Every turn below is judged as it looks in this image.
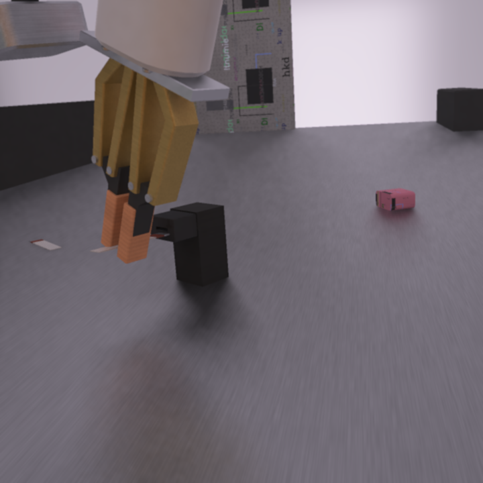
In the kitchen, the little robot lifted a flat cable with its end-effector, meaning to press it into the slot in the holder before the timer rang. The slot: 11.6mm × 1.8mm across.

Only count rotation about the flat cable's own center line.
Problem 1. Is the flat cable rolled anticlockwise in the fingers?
Yes

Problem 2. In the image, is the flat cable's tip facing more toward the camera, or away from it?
Away
